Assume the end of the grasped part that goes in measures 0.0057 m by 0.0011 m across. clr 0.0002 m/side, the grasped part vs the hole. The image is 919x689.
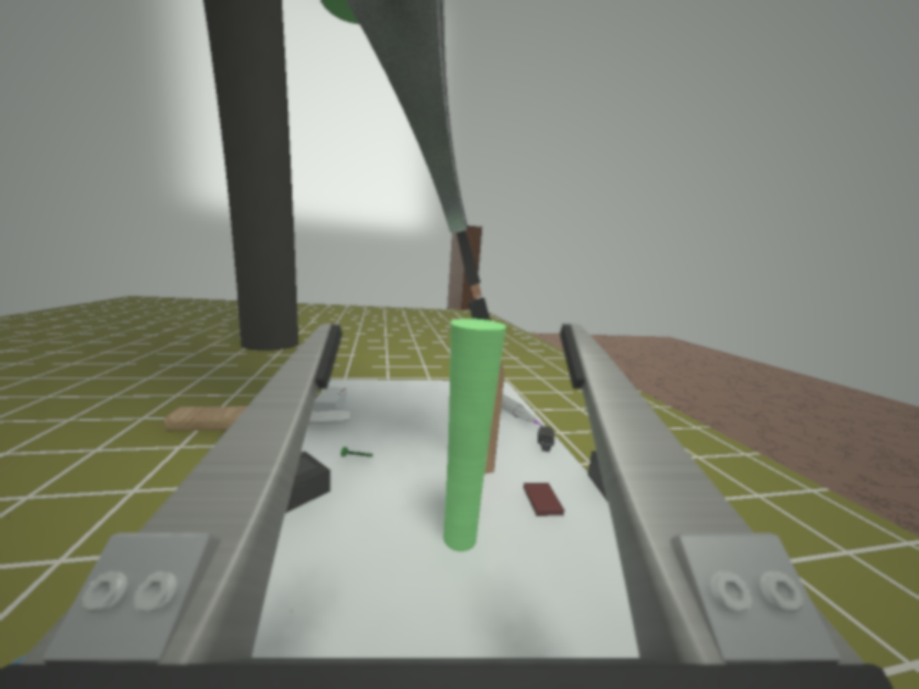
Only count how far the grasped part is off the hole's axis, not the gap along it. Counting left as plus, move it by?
1.4 mm

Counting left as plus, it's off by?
-1.4 mm
